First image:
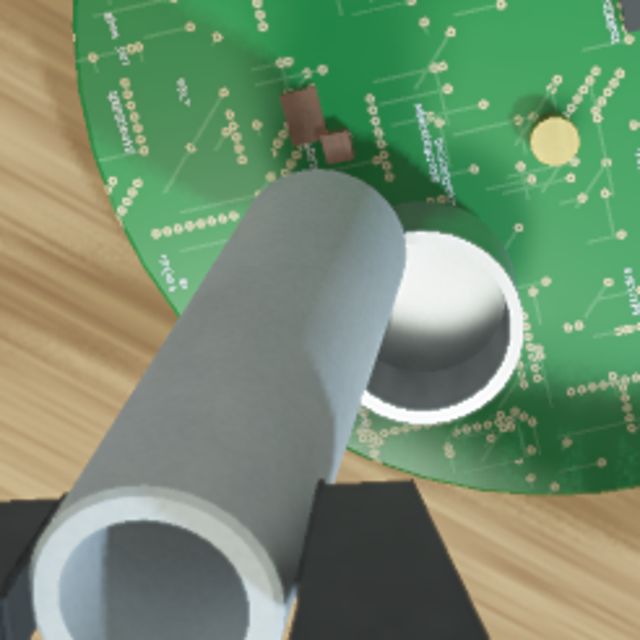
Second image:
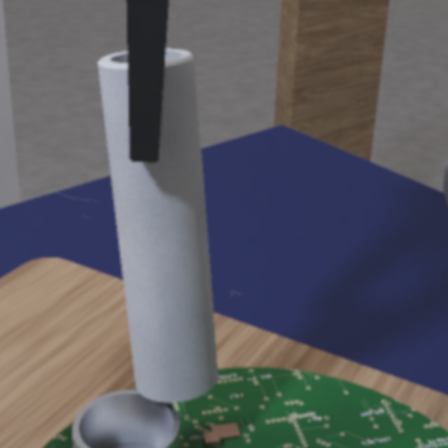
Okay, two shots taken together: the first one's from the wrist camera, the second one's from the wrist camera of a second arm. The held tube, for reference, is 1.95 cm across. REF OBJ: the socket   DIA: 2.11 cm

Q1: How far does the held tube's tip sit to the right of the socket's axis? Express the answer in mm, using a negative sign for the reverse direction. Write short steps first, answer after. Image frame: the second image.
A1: Tip at [177, 378], socket at [126, 424]
Gap along the axis ≈ 3.8 mm
Pushed straight in, it lands at [177, 391]
Its miss has a component of 50.8 px to the right
Scale that way ≈ 4.34 px/mm
Offset = 50.8 / 4.34 = 11.7 mm
Final answer: +11.7
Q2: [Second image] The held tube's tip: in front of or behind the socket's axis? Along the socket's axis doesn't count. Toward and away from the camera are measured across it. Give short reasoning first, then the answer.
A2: The second image: tip at [177, 378], socket at [126, 424]
The first image: tip at [322, 250], socket at [423, 329]
Let g be the gap along the axis, d the offset away from the second image's camera, and s the offset to the right in the second image
s ≈ 11.7 mm
In the second image it looks 9.5 mm out along the axis: 0.75 g + 0.66 d - 0.03 s = 9.5
In the first image it looks -11.6 mm across the axis (right is positive): -1.0 d - 0.1 s = -11.6
Solving: g = 4.0 mm, d = 10.4 mm
Final answer: Behind
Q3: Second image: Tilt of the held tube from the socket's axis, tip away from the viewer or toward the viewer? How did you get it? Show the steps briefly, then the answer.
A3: Tip at [177, 378]
50 mm back along its center line: [157, 179]
If it were straight, that would be at [178, 189]
The difference has a component of 11.7 px away from the viewer
At about 2.0 px/mm, that's 11.7 / 2.0 = 5.8 mm
Its rear end leans asin(5.8 / 50) = 7° that way, so its tip points toward the viewer
Final answer: Toward
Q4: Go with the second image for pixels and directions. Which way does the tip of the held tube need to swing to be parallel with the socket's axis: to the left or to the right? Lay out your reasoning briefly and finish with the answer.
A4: Tip at [177, 378]
50 mm back along its center line: [157, 179]
If it were straight, that would be at [178, 189]
The difference has a component of 20.1 px to the left
At about 4.72 px/mm, that's 20.1 / 4.72 = 4.3 mm
Its rear end leans asin(4.3 / 50) = 5° that way, so its tip points to the right
Final answer: Left
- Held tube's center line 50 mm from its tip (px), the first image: [230, 445]
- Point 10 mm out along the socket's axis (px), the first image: [423, 355]
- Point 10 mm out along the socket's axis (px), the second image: [125, 388]
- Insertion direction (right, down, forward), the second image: [-0.06, 0.90, 0.44]
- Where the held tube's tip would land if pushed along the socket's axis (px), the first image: [324, 242]
